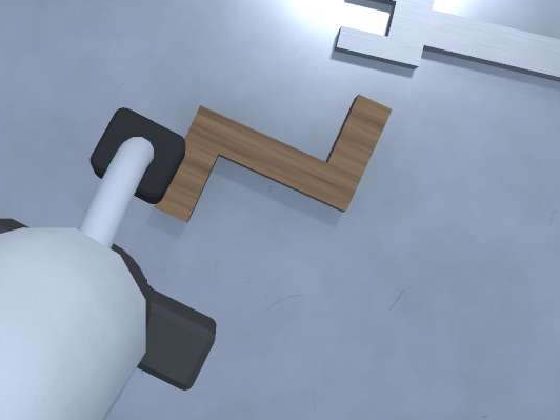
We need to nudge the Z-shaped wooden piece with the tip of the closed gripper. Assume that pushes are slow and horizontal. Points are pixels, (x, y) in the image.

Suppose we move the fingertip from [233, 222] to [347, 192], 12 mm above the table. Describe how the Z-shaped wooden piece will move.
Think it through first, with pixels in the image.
In the image, it goes mostly right.
The center of mass is at [272, 159].
The push's line passes below the center of mass.
Pushing right, below the center of mass, turns it counterclockwise.
Answer: It slides, and turns counterclockwise by about 10° (seen from above).
